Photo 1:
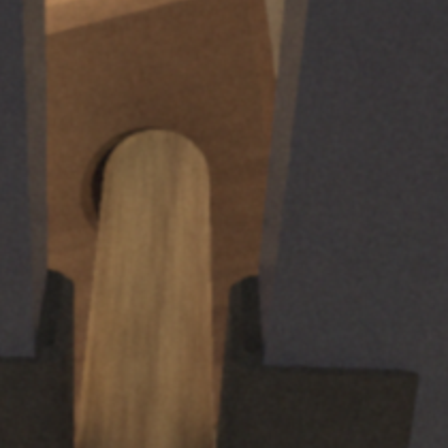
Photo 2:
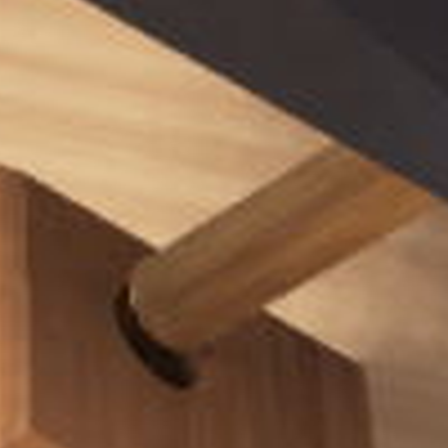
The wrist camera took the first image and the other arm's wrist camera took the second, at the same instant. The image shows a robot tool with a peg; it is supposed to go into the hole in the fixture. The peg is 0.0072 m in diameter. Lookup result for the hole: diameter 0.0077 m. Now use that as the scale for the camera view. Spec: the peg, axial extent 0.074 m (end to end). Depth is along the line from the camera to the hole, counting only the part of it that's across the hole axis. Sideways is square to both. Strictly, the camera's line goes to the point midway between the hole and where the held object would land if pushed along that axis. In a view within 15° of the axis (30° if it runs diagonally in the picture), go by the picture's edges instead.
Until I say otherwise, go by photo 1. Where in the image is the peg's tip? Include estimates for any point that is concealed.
[156, 172]
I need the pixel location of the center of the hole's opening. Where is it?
[144, 191]
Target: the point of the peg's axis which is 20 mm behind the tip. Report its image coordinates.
[149, 328]
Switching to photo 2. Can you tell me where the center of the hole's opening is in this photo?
[166, 337]
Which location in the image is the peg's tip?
[156, 311]
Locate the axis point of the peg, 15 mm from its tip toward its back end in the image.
[315, 216]
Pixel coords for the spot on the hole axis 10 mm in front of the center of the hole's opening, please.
[260, 254]
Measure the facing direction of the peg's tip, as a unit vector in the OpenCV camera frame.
[-0.77, 0.46, 0.44]
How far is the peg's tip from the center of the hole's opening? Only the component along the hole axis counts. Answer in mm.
0.8 mm
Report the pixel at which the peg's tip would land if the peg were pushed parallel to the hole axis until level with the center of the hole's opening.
[149, 318]
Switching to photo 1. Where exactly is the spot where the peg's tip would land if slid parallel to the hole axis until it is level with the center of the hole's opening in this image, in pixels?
[155, 168]
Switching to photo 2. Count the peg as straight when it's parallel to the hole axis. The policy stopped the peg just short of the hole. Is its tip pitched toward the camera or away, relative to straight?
Its tip is pitched away from the camera.
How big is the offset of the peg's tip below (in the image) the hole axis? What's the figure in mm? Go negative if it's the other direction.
-1.8
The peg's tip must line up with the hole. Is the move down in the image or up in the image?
Down
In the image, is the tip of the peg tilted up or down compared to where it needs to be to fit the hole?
up
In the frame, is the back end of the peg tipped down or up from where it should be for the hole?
down
